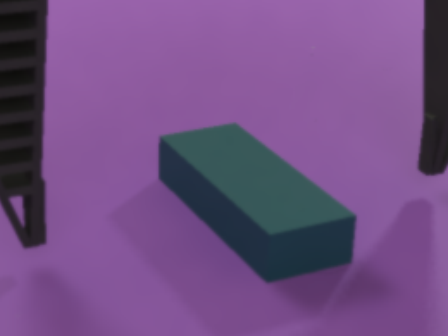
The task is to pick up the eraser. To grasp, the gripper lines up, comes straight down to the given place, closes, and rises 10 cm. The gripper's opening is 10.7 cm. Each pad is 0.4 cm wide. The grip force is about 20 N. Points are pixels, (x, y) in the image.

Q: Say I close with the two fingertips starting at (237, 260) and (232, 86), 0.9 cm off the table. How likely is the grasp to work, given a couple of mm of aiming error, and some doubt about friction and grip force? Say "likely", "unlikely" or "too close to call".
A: too close to call
